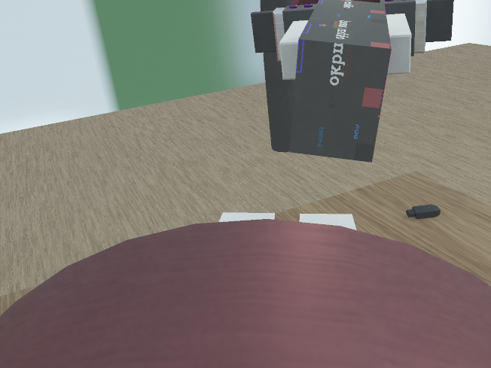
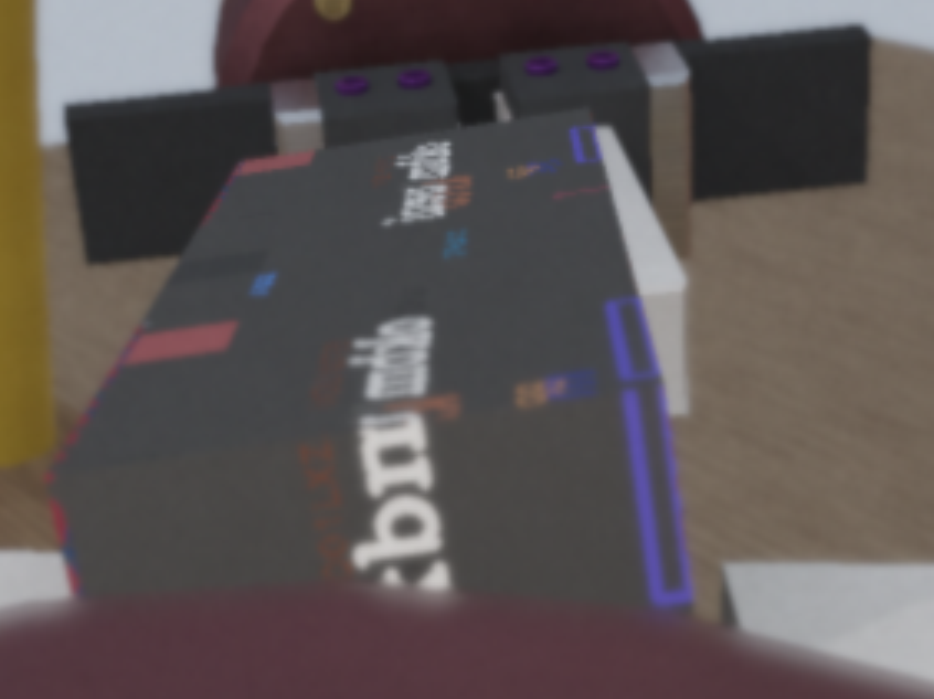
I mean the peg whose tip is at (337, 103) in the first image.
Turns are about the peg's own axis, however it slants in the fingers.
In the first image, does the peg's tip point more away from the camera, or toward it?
Toward

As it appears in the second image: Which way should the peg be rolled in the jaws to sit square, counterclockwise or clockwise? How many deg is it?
Clockwise, 9 deg

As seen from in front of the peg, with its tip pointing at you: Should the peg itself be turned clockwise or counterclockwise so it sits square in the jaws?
Counterclockwise

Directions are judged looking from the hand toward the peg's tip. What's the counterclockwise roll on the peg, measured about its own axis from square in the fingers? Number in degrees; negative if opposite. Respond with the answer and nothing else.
9
